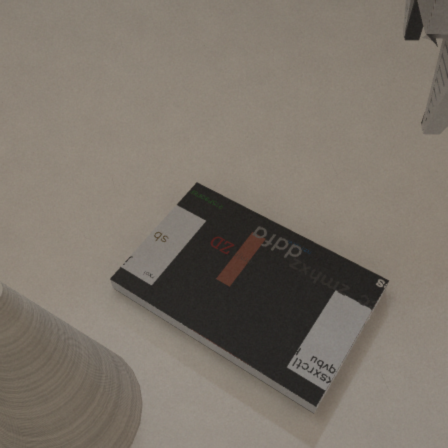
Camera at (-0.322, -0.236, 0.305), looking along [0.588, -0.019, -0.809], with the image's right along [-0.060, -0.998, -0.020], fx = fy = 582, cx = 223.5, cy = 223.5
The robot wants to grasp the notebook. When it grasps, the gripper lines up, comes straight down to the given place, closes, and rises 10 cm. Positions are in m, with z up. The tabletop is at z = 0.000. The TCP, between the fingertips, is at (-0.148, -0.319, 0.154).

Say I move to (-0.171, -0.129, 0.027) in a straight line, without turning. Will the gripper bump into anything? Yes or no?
Yes
